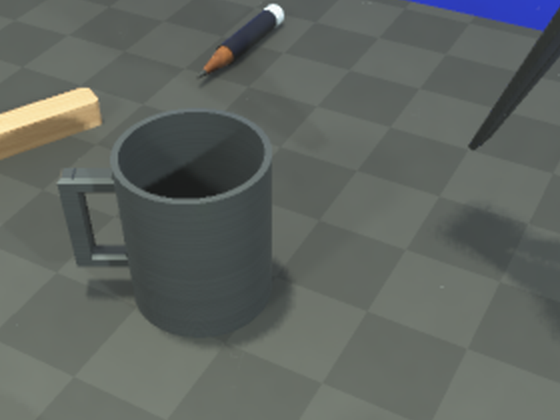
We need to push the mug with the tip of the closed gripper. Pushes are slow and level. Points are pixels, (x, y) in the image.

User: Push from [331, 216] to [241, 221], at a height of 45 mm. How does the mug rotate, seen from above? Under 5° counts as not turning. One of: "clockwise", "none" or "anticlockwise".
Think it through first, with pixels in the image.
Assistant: In the image, it goes mostly left.
The center of mass is at [186, 234]. Projected to the push's height, it's at [185, 224].
The push's line passes through the center of mass.
Pushing left, through the center of mass, slides it with almost no turn.
Answer: none
